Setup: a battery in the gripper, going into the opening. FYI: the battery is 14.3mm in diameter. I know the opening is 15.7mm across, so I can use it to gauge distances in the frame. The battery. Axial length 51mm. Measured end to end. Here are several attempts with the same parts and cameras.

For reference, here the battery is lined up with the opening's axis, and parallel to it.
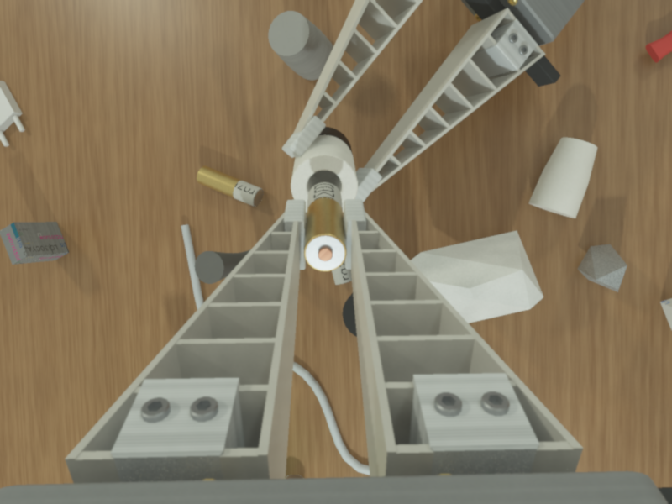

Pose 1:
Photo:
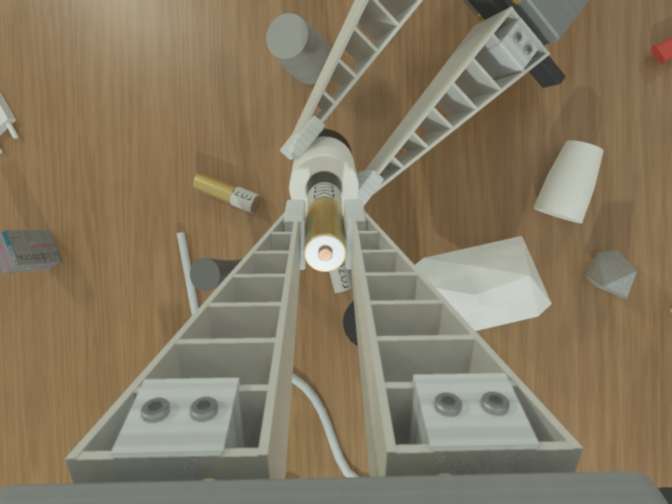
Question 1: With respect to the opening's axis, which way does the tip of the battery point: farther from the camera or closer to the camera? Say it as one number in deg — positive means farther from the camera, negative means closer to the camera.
-1.4
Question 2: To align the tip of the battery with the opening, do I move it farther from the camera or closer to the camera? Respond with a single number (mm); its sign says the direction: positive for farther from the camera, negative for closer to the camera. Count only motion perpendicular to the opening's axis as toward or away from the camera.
-2.2
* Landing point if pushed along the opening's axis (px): (324, 194)
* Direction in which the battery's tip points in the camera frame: [-0.03, -0.46, 0.89]
